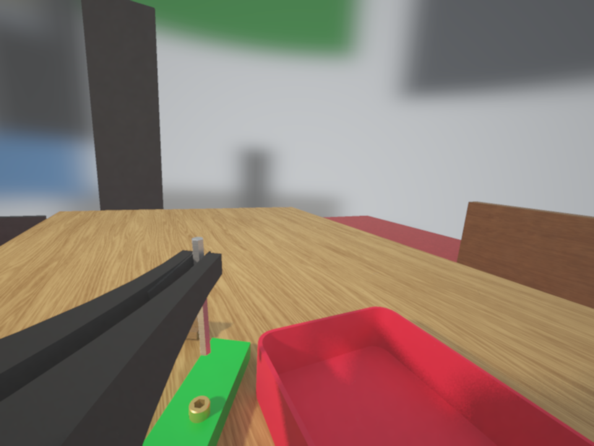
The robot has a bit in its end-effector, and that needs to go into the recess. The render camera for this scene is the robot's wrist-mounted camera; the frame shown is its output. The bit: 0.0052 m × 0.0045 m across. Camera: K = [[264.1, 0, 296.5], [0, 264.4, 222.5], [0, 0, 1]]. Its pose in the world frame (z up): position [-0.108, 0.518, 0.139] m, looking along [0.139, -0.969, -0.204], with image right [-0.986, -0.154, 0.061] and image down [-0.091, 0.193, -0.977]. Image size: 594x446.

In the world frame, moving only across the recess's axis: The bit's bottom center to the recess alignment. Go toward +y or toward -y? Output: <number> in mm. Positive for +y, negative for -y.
0.0
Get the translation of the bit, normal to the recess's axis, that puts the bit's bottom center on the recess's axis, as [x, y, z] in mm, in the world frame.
[3.5, 0.0, 0.0]
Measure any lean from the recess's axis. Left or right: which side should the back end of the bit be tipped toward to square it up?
Right
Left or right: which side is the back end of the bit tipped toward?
Left
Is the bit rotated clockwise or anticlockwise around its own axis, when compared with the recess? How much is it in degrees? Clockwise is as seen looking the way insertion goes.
Can't tell exactly from this view: probably between 19° clockwise and 9° anticlockwise. A closer look or another angle would help.
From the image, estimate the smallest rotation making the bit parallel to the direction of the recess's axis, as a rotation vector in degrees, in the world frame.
[2, -2, 0]
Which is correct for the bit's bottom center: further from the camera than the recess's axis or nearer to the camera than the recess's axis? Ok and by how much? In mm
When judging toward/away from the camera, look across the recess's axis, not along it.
Nearer, 1.7 mm
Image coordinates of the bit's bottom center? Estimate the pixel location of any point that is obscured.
(205, 352)
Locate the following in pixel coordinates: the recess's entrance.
(199, 403)
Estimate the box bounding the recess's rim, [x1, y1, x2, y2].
[194, 398, 205, 408]
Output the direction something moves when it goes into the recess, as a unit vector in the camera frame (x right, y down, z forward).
[-0.06, 0.98, 0.20]
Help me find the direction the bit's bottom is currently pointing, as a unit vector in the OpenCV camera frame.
[-0.01, 0.97, 0.23]
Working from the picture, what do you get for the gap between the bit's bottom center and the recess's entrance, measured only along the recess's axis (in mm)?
29.9 mm
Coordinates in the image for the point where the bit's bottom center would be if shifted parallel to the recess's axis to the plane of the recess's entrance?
(206, 404)
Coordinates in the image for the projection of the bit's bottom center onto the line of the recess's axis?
(198, 351)
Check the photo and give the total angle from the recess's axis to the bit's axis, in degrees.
3°
